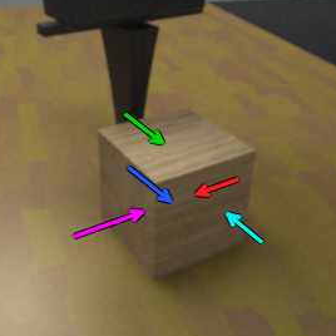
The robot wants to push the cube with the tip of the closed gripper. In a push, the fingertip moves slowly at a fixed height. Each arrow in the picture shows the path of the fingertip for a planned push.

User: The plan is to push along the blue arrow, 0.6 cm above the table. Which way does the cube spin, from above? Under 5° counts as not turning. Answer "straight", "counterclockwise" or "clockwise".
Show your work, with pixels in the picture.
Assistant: The push goes from (129, 167) to (169, 200).
In the picture, it goes mostly right.
The center of mass is at (171, 187). Projected to the push's height, it's at (170, 221).
The push's line passes above the center of mass.
Pushing right, above the center of mass, turns it clockwise.
Answer: clockwise
